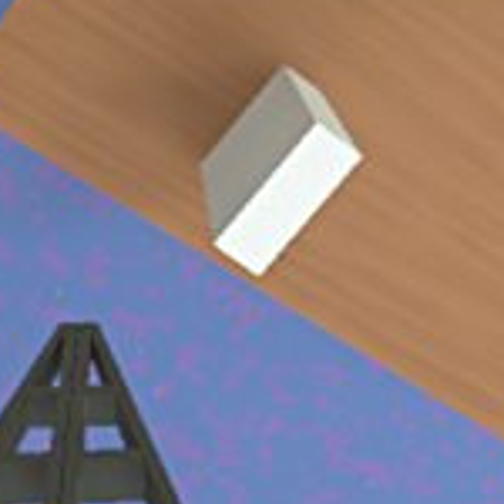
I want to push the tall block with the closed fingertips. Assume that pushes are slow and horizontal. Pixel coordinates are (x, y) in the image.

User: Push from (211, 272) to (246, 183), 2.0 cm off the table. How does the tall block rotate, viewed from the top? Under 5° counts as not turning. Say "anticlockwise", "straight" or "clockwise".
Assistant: straight
